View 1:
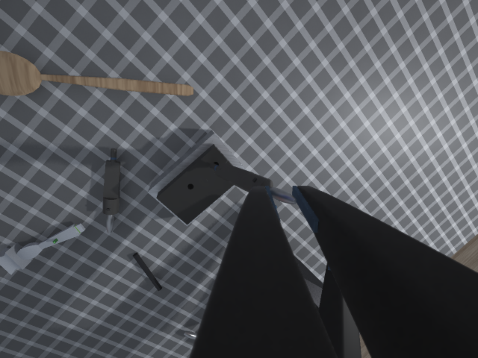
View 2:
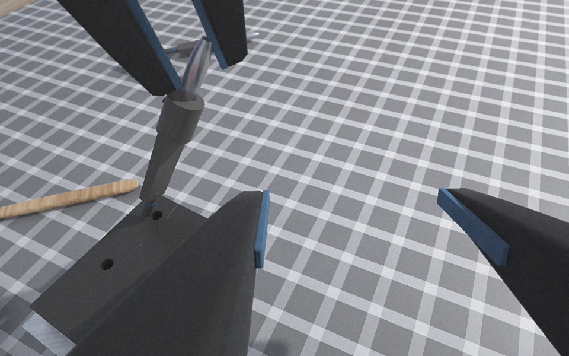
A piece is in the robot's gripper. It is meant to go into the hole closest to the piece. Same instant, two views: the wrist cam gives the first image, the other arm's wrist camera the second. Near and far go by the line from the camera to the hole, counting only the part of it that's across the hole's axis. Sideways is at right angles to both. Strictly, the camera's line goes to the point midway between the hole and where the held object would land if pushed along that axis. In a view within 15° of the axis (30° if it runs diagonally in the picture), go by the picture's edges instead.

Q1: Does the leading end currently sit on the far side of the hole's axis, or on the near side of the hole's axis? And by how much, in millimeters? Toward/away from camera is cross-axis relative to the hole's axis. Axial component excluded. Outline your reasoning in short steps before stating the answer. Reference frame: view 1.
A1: View 1: leading end at (211,165), hole at (215,164)
View 2: leading end at (145,213), hole at (156,215)
Let g be the gap along the axis, d the offset away from view 1's camera, and s the offset to the right in view 1
s ≈ -3.2 mm
In view 1 it looks -0.5 mm out along the axis: 0.29 g + 0.96 d + 0.03 s = -0.5
In view 2 it looks 2.4 mm out along the axis: 0.68 g - 0.73 d + 0.07 s = 2.4
Solving: g = 2.6 mm, d = -1.2 mm
So: near side, 1.2 mm
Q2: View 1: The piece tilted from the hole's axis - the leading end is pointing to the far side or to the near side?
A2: near side
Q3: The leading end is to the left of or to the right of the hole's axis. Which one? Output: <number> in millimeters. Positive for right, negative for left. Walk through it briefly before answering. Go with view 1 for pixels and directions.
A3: Leading end at (211,165), hole at (215,164)
Gap along the axis ≈ 2.5 mm
Pushed straight in, it lands at (211,164)
Its miss has a component of 4.3 px left
Scale that way ≈ 1.34 px/mm
Offset = 4.3 / 1.34 = 3.2 mm
So: -3.2
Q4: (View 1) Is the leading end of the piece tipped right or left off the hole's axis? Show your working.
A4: Leading end at (211,165)
50 mm back along its center line: (260,186)
If it were straight, that would be at (219,190)
The difference has a component of 40.6 px right
At about 1.77 px/mm, that's 40.6 / 1.77 = 22.9 mm
Its tail end leans asin(22.9 / 50) = 27° that way, so its leading end points left
So: left
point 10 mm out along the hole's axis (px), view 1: (217,168)
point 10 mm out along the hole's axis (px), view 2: (149,198)
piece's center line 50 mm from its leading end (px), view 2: (181,110)
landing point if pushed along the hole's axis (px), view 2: (147,217)
